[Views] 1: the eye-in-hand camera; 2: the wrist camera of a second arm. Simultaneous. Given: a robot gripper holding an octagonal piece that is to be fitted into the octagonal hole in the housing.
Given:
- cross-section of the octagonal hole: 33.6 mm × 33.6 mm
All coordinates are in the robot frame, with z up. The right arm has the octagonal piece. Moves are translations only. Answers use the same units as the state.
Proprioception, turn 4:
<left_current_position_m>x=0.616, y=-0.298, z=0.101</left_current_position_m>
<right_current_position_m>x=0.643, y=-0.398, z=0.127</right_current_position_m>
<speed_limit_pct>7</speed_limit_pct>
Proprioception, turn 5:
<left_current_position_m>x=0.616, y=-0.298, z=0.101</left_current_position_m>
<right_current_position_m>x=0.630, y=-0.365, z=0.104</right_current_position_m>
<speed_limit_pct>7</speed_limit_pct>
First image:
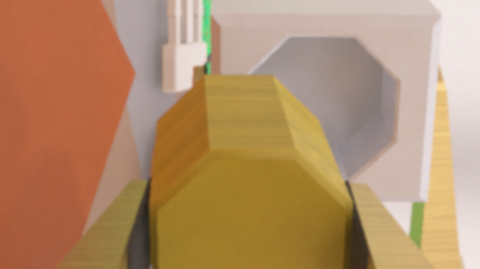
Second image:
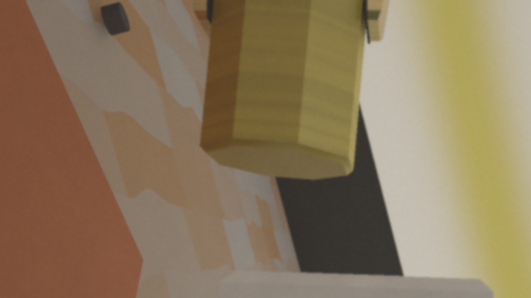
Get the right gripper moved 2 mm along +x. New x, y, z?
x=0.632, y=-0.365, z=0.104
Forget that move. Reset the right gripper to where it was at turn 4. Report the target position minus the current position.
x=0.013, y=-0.033, z=0.023
